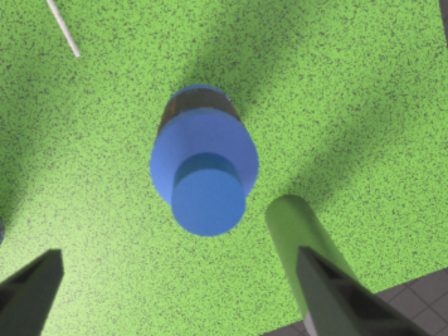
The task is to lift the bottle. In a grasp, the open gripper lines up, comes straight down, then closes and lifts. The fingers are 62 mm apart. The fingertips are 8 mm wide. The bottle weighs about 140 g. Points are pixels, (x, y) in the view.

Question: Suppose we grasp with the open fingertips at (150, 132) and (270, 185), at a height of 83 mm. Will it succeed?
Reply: Yes
